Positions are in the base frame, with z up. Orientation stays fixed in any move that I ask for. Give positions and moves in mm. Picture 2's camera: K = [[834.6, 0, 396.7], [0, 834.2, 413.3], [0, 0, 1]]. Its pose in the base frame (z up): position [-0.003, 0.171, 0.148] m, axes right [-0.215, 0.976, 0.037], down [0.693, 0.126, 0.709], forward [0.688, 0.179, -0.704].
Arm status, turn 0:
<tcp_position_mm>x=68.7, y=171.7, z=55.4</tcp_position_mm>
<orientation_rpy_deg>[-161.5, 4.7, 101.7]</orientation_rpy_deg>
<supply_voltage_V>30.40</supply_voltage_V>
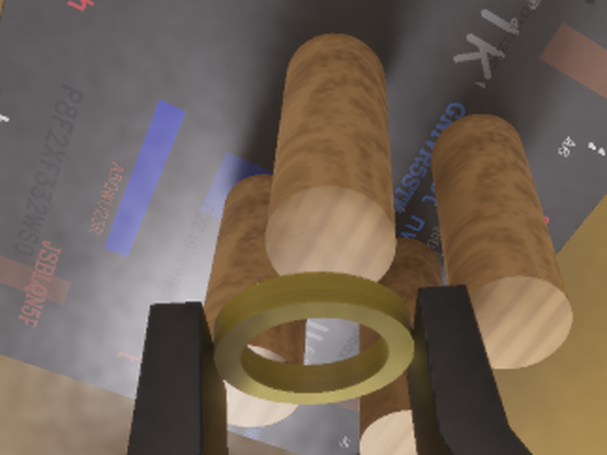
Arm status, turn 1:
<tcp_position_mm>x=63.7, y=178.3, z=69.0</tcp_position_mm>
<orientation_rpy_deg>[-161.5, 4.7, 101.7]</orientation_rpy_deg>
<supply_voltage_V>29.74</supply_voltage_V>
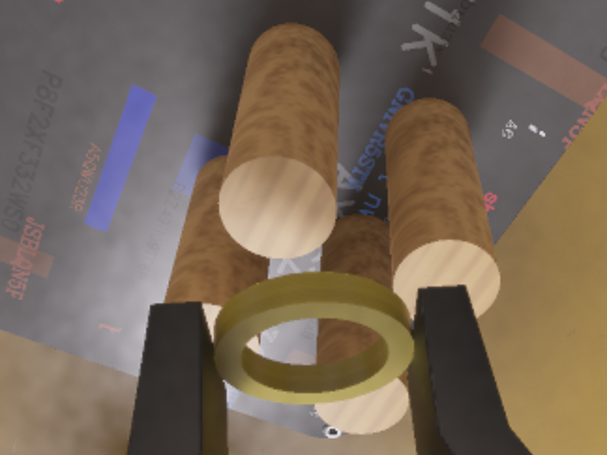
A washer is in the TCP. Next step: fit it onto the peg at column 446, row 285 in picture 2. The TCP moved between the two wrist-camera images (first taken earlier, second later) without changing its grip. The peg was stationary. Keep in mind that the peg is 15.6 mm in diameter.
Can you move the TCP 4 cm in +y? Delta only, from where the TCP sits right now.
x=0.0, y=40.0, z=0.0
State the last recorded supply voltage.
29.74 V
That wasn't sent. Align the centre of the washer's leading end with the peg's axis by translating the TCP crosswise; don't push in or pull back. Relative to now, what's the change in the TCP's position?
x=2.9, y=19.3, z=0.0
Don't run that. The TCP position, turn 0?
x=68.7, y=171.7, z=55.4
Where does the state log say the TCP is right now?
x=63.7, y=178.3, z=69.0
